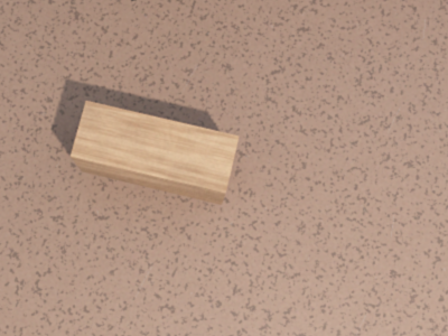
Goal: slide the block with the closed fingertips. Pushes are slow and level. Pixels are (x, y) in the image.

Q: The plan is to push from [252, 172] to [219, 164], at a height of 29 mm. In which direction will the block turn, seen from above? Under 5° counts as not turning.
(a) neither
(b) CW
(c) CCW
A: a
